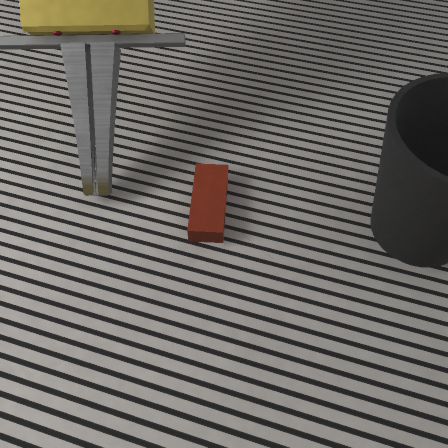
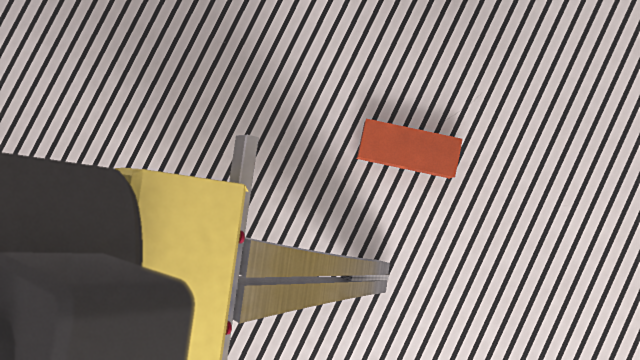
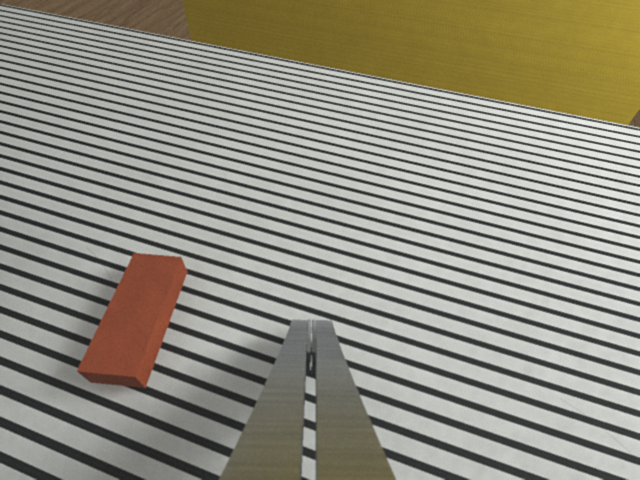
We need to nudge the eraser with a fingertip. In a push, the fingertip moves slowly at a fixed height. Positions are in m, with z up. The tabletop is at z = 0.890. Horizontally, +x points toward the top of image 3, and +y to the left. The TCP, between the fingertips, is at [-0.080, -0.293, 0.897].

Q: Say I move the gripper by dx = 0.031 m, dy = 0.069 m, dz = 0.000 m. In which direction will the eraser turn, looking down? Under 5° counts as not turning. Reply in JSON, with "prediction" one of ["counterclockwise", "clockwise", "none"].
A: {"prediction": "counterclockwise"}
